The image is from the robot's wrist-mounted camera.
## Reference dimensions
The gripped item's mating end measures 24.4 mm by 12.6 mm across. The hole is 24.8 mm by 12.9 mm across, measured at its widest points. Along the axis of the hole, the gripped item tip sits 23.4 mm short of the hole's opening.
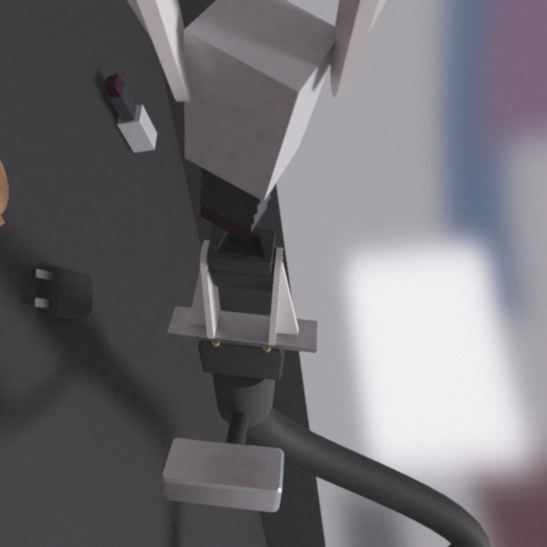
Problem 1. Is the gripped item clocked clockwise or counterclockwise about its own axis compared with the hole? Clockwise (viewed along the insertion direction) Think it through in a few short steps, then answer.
Across its tip, its midline runs from (209, 208) to (251, 231)
Matched to the hole, that would run from (206, 215) to (254, 224)
So it's rolled about 21° clockwise
Answer: clockwise

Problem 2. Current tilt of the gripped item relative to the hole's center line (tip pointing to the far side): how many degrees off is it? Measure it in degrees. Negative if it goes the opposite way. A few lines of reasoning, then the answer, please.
Tip at (230, 219)
50 mm back along its center line: (245, 144)
If it were straight, that would be at (219, 141)
The difference has a component of 4.5 px to the near side
At about 2.28 px/mm, that's 4.5 / 2.28 = 2.0 mm
Its rear end leans asin(2.0 / 50) = 2° that way, so its tip points to the far side
Answer: 2

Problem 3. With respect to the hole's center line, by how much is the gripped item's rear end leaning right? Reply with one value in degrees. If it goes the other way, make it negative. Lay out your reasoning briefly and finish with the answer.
Tip at (230, 219)
50 mm back along its center line: (245, 144)
If it were straight, that would be at (219, 141)
The difference has a component of 25.9 px right
At about 2.95 px/mm, that's 25.9 / 2.95 = 8.8 mm
Its rear end leans asin(8.8 / 50) = 10° that way, so its tip points left
Answer: 10
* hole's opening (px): (241, 242)
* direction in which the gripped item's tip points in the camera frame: [-0.20, 0.40, 0.89]
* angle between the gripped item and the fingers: 14°
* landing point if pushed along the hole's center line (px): (234, 244)
